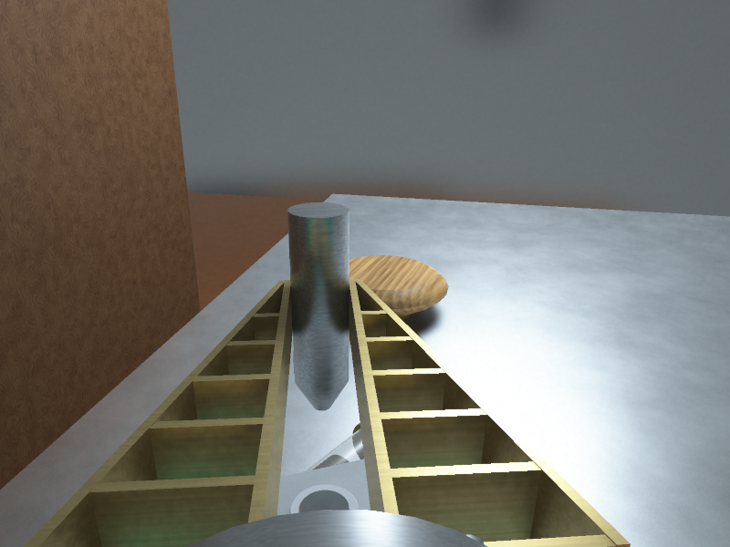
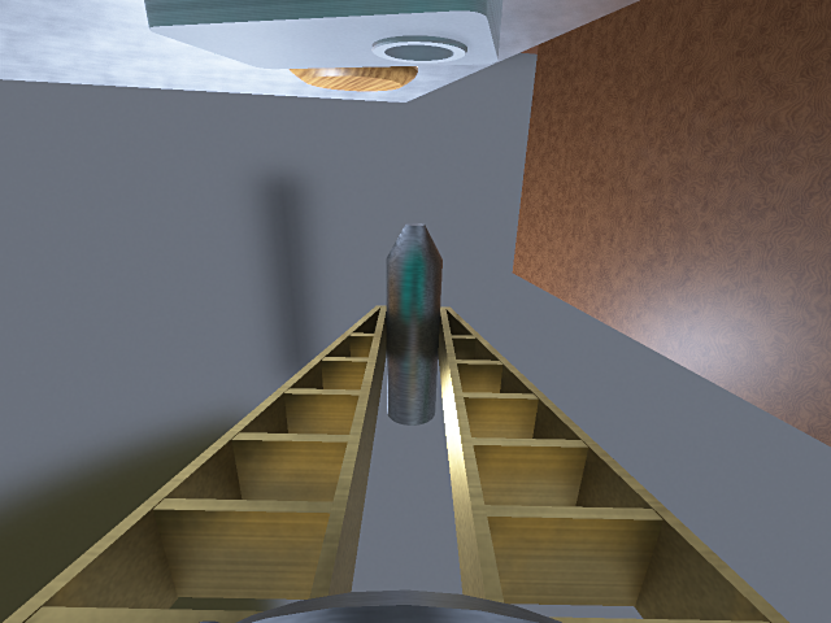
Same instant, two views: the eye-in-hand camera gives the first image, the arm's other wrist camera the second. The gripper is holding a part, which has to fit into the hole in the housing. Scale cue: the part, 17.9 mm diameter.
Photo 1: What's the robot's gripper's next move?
It's lined up and straight, so slide it straight in.
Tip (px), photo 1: [322, 405]
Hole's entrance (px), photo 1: [324, 508]
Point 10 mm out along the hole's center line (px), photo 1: [323, 487]
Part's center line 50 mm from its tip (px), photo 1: [319, 266]
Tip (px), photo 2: [415, 224]
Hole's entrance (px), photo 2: [419, 53]
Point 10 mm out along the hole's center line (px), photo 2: [418, 96]
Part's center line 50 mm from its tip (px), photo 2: [412, 368]
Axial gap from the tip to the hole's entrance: 44.7 mm
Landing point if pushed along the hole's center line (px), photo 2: [419, 53]
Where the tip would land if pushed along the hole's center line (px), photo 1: [324, 508]
